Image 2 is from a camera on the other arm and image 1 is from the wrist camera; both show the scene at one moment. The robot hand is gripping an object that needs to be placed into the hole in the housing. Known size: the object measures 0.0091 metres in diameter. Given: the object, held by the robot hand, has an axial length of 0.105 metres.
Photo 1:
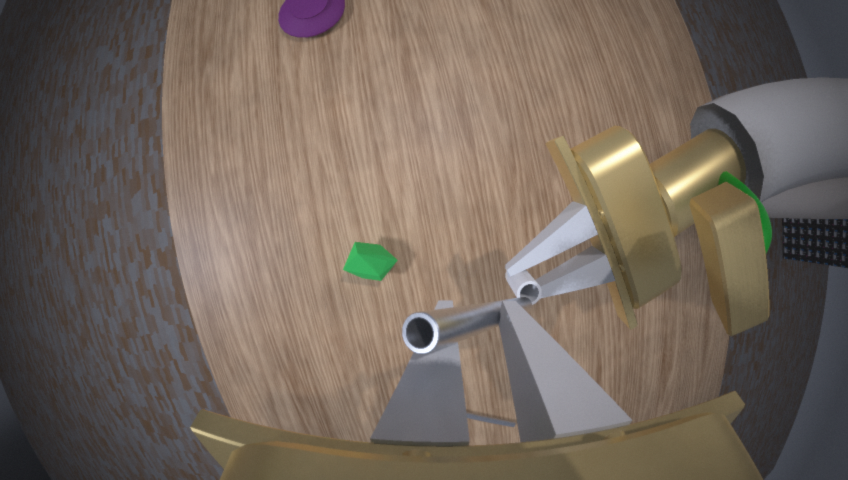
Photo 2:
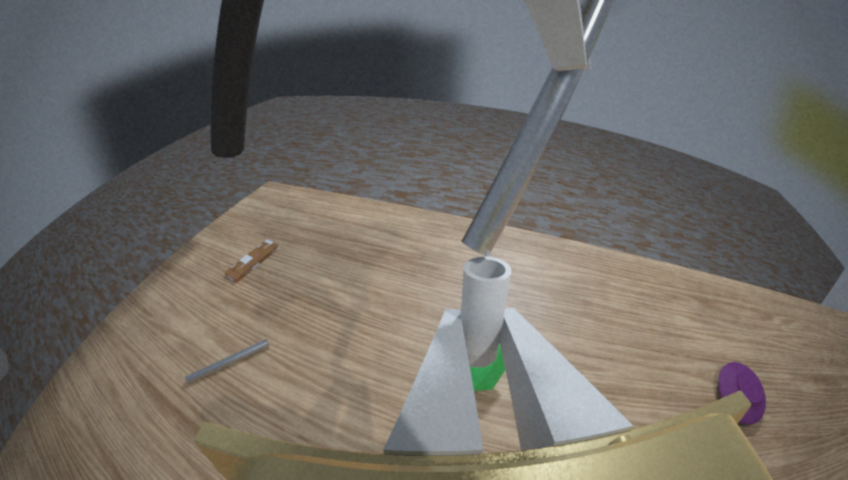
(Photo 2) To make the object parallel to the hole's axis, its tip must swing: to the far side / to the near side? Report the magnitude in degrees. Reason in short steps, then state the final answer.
If it were straight, the object would be seen about 62° from end-on
It's seen about 83° from end-on
Its tail end leans 83 - 62 = 21° to the far side, so its tip points to the near side
So: far side, 21°

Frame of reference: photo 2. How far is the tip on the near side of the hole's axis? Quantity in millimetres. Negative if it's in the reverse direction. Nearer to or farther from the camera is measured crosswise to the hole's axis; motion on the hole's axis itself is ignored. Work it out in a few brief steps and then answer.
Photo 2: tip at (474, 248), hole at (487, 268)
Photo 1: tip at (523, 305), hole at (529, 293)
Let g be the gap along the axis, d the offset away from photo 2's camera, and s the offset to the right in photo 2
s ≈ -4.0 mm
In photo 2 it looks 5.3 mm out along the axis: 0.86 g + 0.51 d + 0.01 s = 5.3
In photo 1 it looks -6.0 mm across the axis (right is positive): -0.94 d + 0.33 s = -6.0
Solving: g = 3.3 mm, d = 5.0 mm
So: -5.0

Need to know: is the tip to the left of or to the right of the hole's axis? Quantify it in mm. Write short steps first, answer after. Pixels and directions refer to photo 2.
Tip at (474, 248), hole at (487, 268)
Gap along the axis ≈ 3.2 mm
Pushed straight in, it lands at (474, 258)
Its miss has a component of 14.1 px left
Scale that way ≈ 3.51 px/mm
Offset = 14.1 / 3.51 = 4.0 mm
So: left, 4.0 mm

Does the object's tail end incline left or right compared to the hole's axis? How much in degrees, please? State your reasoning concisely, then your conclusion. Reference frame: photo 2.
Tip at (474, 248)
50 mm back along its center line: (553, 98)
If it were straight, that would be at (482, 64)
The difference has a component of 77.1 px right
At about 3.72 px/mm, that's 77.1 / 3.72 = 20.7 mm
Its tail end leans asin(20.7 / 50) = 24° that way, so its tip points left
So: right, 24°
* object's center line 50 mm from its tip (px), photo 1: (495, 313)
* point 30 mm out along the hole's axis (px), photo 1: (546, 317)
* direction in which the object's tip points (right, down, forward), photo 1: [0.49, 0.13, 0.86]
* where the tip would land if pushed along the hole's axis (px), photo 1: (522, 303)
